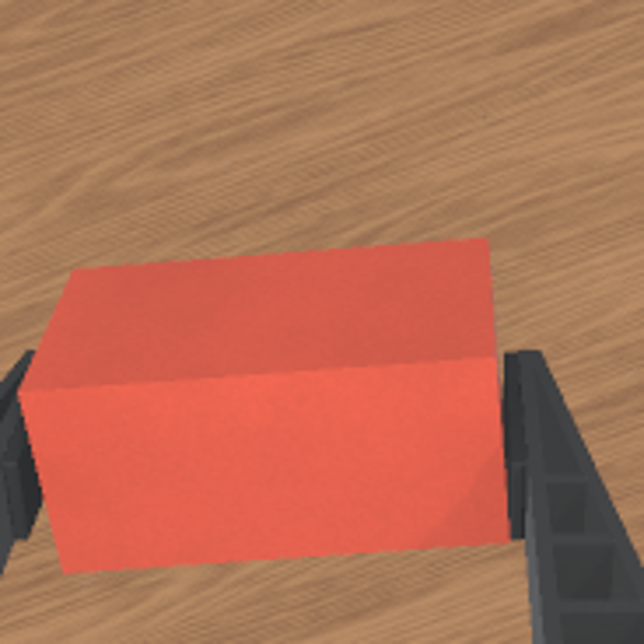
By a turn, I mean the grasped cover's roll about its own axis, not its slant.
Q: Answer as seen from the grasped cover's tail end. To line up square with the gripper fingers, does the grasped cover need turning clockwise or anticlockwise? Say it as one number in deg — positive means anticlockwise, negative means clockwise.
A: -5
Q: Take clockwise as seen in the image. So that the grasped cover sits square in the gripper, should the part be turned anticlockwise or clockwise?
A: clockwise
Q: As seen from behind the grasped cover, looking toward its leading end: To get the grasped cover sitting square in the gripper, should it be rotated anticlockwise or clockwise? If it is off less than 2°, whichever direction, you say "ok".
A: clockwise
